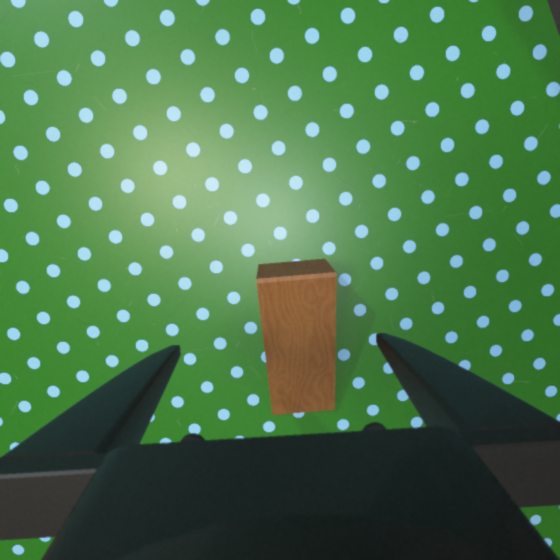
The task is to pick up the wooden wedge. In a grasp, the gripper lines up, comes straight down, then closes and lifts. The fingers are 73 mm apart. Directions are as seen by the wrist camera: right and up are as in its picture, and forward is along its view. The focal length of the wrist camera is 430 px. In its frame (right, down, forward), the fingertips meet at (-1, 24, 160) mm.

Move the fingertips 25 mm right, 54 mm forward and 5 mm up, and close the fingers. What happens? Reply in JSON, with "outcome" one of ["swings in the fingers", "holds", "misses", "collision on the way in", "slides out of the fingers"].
{"outcome": "holds"}

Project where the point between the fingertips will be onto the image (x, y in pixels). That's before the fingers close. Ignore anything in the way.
(328, 318)

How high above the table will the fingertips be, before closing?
13 mm
